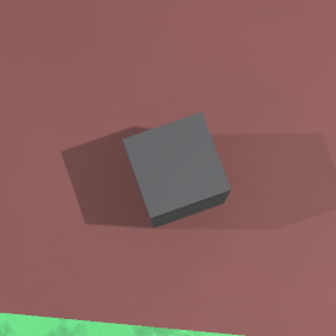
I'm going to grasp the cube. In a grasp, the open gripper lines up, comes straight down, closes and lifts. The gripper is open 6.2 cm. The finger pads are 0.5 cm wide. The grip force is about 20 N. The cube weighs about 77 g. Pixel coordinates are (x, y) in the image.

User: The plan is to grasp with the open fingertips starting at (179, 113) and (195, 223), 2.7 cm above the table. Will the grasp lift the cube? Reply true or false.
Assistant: true
